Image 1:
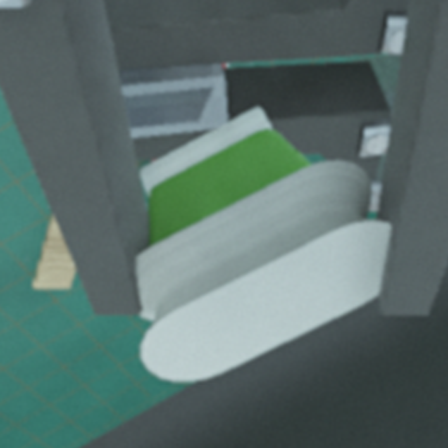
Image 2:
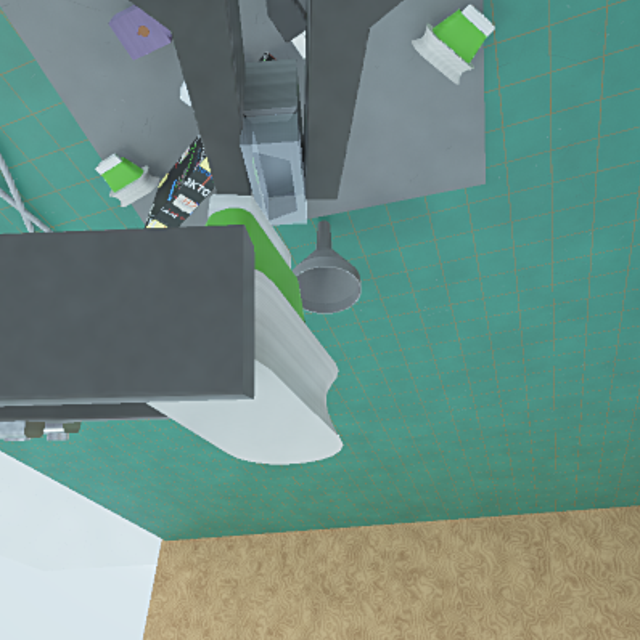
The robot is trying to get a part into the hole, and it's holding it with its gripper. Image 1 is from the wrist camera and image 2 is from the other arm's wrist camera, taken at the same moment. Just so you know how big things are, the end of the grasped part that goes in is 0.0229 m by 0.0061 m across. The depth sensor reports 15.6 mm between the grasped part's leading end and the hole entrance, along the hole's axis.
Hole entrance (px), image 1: [149, 110]
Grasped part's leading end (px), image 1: [205, 150]
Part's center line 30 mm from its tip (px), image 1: [261, 278]
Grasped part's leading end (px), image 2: [257, 229]
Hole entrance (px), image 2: [277, 188]
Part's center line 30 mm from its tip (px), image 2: [248, 380]
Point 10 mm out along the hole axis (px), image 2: [277, 228]
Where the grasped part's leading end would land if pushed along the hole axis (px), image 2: [258, 162]
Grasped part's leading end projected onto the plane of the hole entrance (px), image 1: [196, 92]
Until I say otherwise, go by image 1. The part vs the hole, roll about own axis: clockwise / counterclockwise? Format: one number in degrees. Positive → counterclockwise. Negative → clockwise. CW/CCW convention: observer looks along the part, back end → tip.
18
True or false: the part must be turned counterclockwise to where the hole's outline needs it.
False
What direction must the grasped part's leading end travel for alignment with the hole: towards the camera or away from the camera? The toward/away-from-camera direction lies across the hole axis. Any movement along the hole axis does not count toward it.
Away
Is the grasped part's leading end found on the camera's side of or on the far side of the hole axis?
Camera's side
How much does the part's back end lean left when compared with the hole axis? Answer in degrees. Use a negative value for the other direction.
-10
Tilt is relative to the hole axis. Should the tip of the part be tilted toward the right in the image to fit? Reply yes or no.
yes
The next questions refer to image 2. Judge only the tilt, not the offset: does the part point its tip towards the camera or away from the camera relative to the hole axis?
Away
